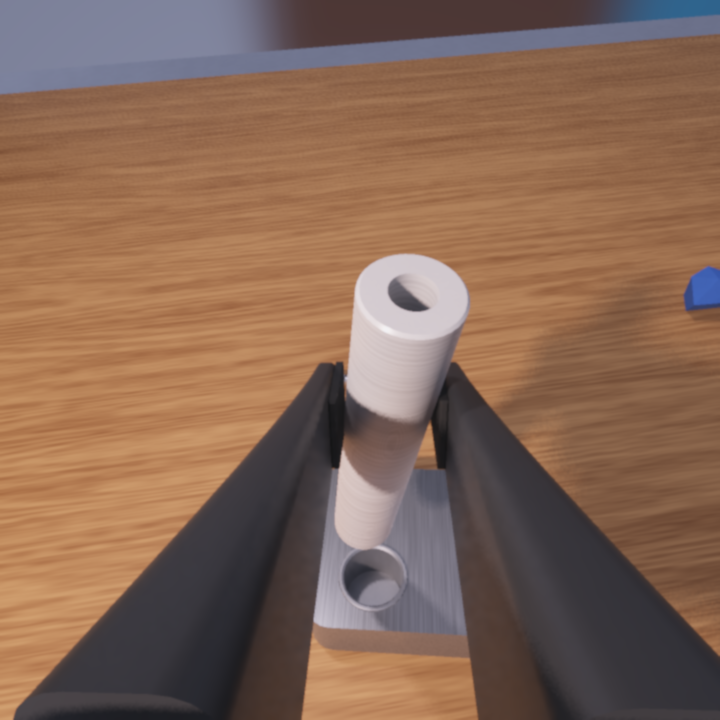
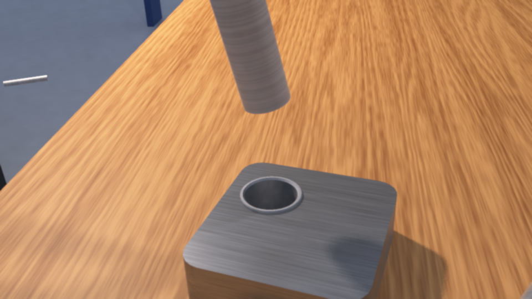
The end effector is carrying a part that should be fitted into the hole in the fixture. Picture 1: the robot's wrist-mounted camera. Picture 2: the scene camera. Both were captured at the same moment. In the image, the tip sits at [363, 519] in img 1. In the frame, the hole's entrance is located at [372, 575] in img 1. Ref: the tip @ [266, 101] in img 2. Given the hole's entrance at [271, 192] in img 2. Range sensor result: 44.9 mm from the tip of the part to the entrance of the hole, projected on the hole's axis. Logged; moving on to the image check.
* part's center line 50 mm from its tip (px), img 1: [377, 458]
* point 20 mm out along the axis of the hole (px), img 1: [371, 551]
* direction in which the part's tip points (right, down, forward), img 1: [-0.07, 0.59, 0.81]
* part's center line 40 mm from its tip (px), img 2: [240, 10]
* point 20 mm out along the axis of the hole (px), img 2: [269, 155]
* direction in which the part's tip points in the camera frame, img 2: [0.25, 0.81, 0.53]
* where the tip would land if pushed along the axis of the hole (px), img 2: [270, 189]
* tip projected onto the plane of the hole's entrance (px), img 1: [367, 577]
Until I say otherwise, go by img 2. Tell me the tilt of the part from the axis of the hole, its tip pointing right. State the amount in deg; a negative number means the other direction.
12
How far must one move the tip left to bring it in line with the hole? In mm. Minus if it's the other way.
0
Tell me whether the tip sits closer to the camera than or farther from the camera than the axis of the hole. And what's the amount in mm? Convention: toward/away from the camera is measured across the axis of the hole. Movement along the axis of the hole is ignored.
farther, 2 mm
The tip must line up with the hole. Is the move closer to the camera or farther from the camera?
closer
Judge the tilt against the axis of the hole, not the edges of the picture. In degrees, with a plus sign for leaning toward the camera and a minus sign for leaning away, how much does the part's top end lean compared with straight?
+3°
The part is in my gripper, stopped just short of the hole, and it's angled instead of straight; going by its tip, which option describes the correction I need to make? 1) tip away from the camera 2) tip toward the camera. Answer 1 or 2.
2
